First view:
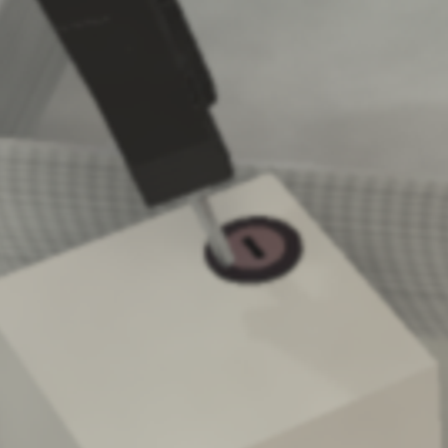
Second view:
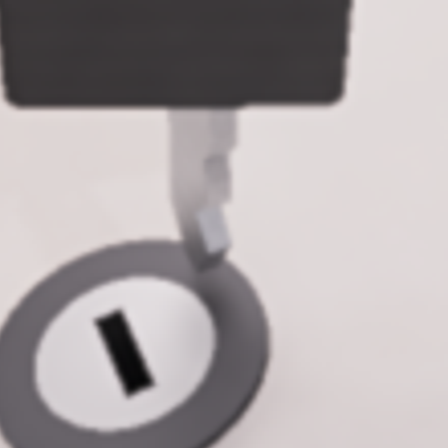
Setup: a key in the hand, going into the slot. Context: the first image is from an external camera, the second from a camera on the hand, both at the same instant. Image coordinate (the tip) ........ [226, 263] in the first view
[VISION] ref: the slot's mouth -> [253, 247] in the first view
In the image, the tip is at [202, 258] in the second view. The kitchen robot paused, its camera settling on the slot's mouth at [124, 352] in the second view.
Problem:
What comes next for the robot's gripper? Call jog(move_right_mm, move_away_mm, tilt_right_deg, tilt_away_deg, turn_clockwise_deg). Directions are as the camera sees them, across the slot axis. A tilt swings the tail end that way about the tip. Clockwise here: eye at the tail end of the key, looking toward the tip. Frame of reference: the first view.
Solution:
jog(6.3, 6.6, 14, 0, 3)
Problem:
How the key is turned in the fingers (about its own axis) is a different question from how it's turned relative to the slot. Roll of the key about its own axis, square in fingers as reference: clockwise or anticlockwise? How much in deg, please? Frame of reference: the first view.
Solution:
anticlockwise, 22 degrees
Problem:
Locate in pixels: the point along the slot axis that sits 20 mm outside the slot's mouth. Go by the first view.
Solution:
[246, 179]
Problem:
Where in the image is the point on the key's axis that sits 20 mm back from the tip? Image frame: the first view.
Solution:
[197, 198]
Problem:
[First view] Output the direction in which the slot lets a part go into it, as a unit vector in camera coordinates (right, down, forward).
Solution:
[-0.01, 0.78, 0.62]
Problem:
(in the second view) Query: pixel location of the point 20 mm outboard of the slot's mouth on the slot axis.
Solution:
[45, 181]
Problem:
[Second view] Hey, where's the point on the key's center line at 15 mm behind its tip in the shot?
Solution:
[201, 125]
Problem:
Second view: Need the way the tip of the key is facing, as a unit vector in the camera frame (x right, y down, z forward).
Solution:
[0.02, 0.63, 0.77]
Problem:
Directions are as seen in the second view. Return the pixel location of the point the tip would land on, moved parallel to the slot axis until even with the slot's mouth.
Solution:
[208, 275]
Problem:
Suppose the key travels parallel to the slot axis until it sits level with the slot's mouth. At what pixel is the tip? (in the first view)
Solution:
[227, 270]
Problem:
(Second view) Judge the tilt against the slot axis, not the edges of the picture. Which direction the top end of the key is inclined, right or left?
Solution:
It is inclined to the right.
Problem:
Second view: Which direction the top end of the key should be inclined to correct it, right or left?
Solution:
It should be inclined to the left.
